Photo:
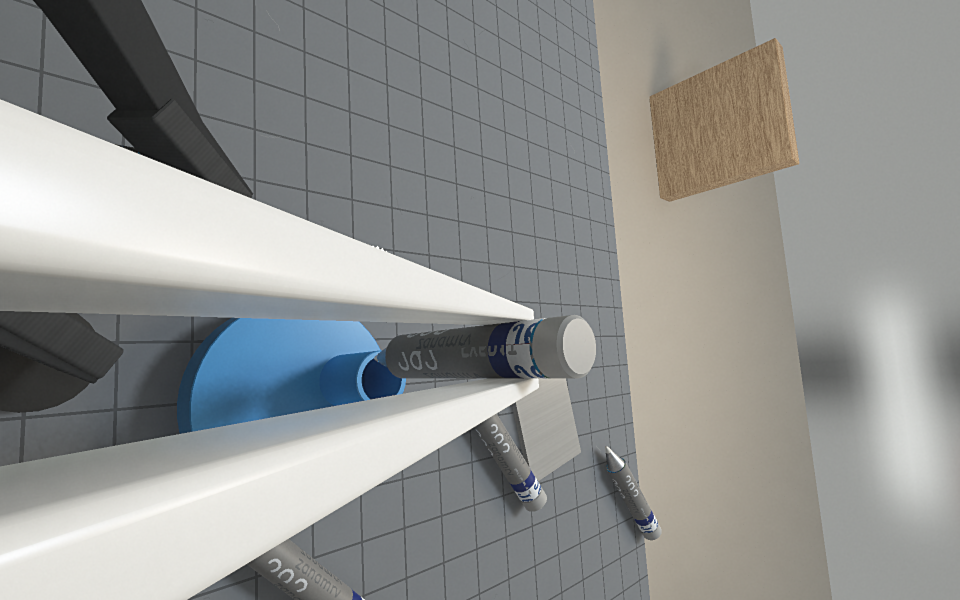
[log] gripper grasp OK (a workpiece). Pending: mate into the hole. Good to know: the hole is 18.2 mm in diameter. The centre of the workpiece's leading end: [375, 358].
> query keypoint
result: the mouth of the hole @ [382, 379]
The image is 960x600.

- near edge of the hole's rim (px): [361, 380]
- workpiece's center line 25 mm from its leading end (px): [414, 355]
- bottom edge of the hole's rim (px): [383, 402]
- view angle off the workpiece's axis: 31°
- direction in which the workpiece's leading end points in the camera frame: [-0.68, 0.11, 0.73]
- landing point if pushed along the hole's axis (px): [368, 358]
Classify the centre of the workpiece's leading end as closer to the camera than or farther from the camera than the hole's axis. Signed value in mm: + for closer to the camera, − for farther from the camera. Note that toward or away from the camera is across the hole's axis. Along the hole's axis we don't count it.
5.6
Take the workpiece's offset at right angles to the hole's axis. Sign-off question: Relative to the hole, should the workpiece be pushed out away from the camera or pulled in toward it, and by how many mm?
Out away from the camera, 5.6 mm
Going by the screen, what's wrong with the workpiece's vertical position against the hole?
It's high
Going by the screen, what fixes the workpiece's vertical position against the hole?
Bring it lower
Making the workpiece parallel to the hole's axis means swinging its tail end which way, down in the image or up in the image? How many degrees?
1° up
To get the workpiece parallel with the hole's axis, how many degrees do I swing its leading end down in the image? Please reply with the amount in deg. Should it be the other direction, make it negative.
1
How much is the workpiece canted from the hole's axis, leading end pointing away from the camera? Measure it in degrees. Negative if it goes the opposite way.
0
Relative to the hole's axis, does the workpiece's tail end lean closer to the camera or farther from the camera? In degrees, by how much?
0°
